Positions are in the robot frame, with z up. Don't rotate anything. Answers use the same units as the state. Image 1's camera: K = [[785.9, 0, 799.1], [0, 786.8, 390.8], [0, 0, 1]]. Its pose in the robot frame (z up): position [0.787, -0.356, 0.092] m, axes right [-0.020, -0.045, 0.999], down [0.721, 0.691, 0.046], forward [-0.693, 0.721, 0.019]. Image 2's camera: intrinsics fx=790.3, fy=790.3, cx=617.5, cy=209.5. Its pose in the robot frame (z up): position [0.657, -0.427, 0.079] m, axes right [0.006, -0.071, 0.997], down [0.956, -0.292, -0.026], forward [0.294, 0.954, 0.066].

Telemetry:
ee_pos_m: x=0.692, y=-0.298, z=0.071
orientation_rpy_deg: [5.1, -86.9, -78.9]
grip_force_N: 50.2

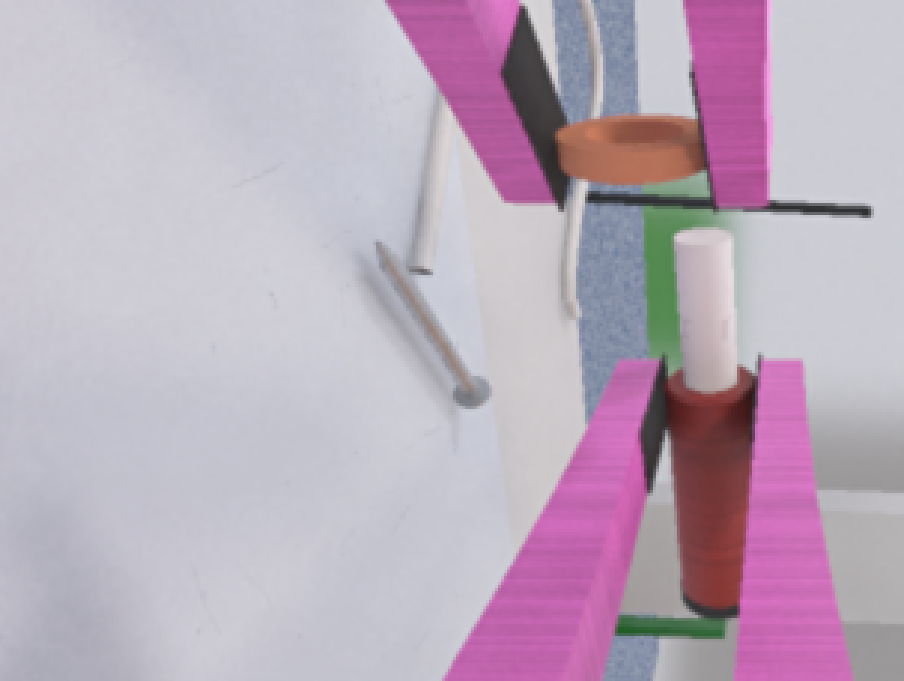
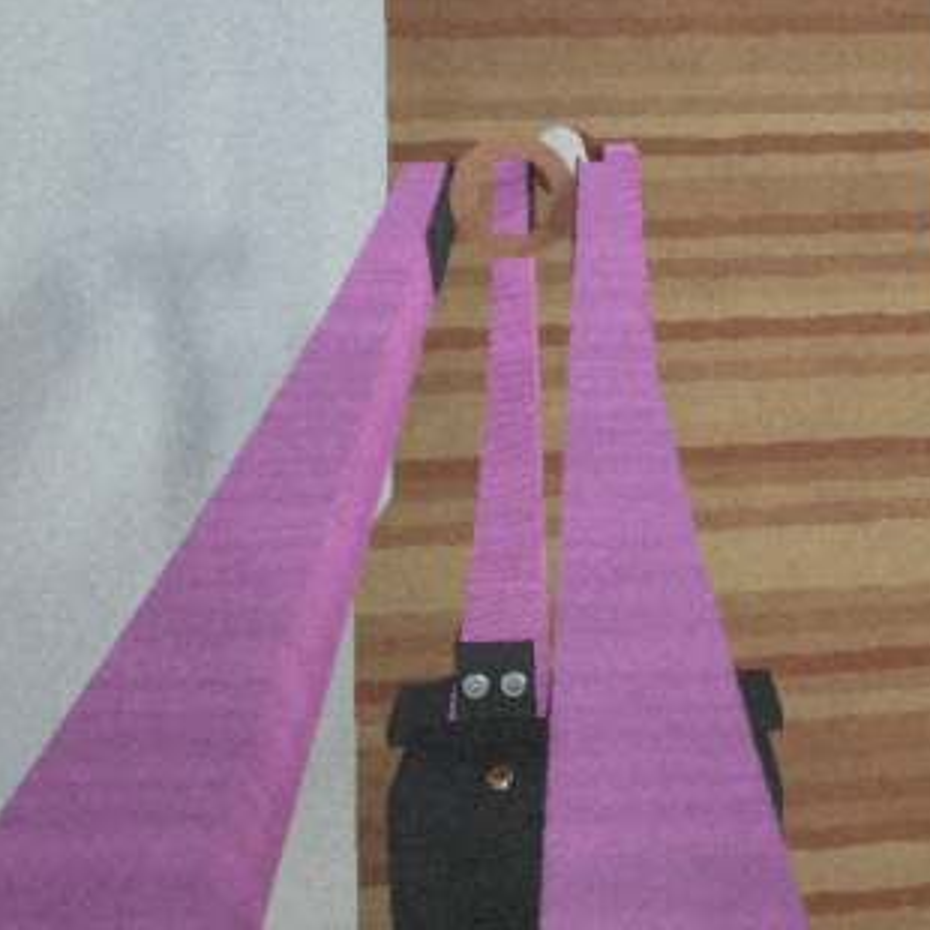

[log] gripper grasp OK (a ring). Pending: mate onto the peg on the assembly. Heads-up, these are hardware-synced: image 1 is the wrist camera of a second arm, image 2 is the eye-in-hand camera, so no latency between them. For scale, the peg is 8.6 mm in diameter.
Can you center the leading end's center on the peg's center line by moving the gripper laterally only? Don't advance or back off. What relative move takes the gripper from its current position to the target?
x=-0.008, y=0.002, z=0.007

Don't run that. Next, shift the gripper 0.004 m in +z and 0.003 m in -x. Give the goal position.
x=0.689, y=-0.298, z=0.075
